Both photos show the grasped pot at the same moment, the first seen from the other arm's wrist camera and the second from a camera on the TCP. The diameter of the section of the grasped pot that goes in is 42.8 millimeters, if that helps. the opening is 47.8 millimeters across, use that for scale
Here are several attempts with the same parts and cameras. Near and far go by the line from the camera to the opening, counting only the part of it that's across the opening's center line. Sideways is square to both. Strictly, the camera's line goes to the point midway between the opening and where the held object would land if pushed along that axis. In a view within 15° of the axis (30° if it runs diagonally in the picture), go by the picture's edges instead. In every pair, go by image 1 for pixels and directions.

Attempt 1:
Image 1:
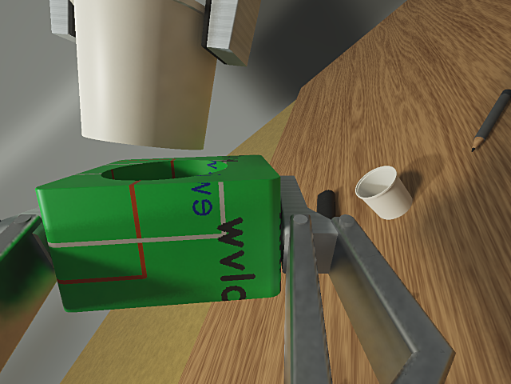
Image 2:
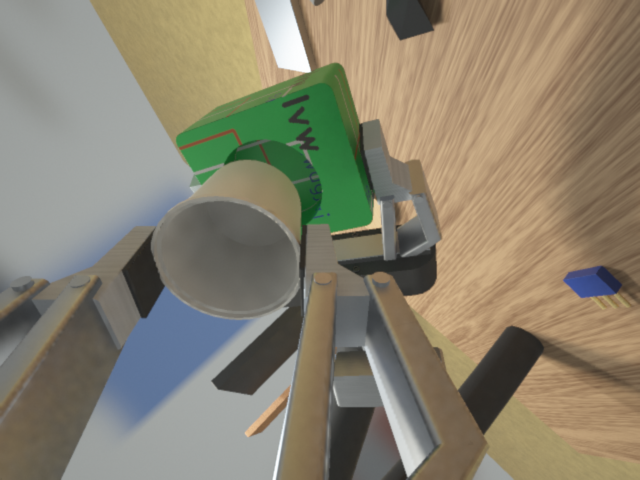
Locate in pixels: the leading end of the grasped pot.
(147, 142)
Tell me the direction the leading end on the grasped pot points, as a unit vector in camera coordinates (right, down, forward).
[-0.13, 0.97, 0.20]

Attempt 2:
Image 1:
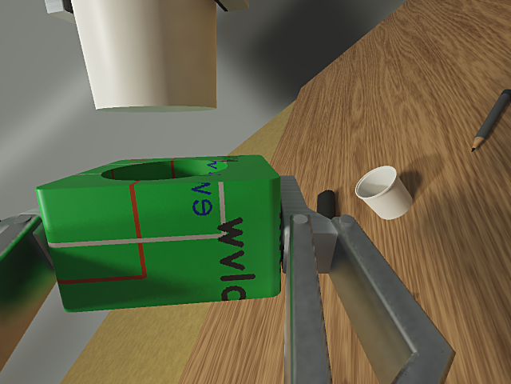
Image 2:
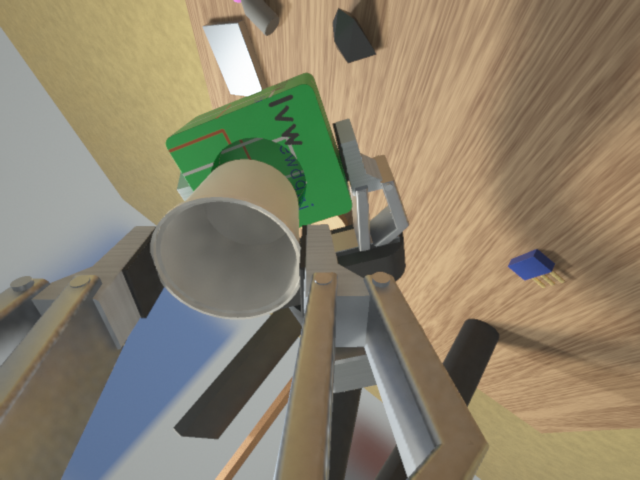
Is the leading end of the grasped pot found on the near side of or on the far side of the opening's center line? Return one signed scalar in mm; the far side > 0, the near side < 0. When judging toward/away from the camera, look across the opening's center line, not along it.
0
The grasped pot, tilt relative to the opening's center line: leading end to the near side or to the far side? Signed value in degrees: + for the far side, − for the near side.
0
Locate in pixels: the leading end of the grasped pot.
(160, 109)
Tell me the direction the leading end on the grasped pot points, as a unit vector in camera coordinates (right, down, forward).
[0.03, 0.97, 0.25]

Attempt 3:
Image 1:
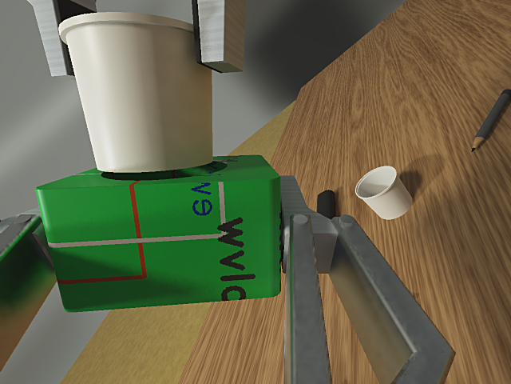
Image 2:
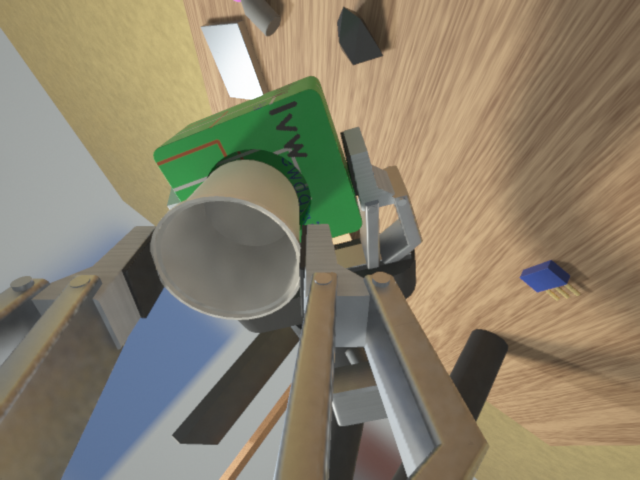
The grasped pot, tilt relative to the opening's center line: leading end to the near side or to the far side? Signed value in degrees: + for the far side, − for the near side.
0
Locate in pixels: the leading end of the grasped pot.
(158, 163)
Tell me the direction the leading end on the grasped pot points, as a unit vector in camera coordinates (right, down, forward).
[0.03, 0.97, 0.24]

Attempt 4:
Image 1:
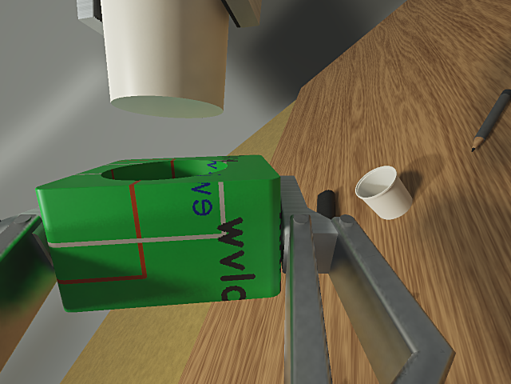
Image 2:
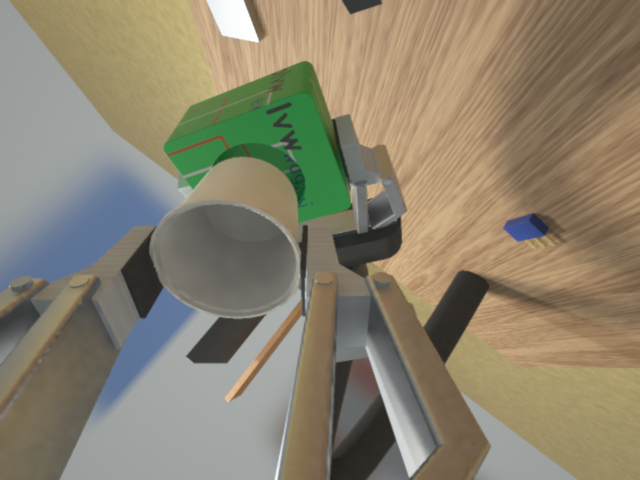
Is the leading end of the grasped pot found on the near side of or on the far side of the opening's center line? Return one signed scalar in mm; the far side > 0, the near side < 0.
6
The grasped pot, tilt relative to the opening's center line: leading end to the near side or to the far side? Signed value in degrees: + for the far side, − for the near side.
-7
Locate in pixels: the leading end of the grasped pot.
(170, 109)
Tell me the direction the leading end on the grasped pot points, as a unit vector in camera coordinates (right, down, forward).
[-0.02, 0.99, 0.10]

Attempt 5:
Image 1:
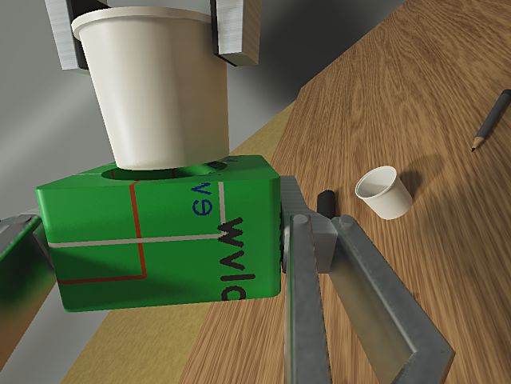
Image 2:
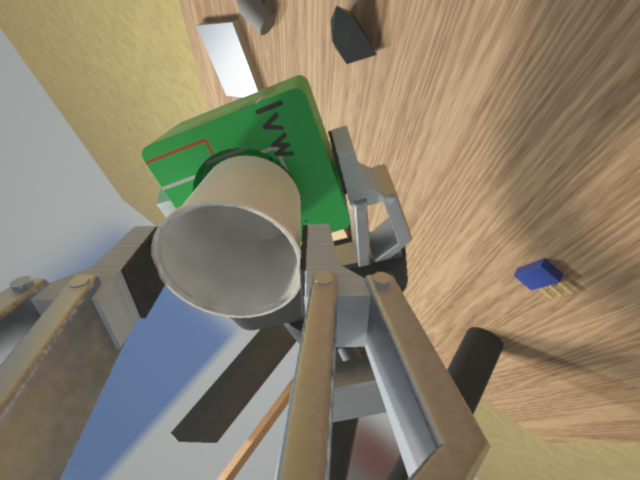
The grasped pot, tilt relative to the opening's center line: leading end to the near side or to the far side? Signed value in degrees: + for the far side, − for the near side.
3
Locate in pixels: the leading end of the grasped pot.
(175, 157)
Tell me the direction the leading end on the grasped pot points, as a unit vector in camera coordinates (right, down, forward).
[0.06, 0.95, 0.30]
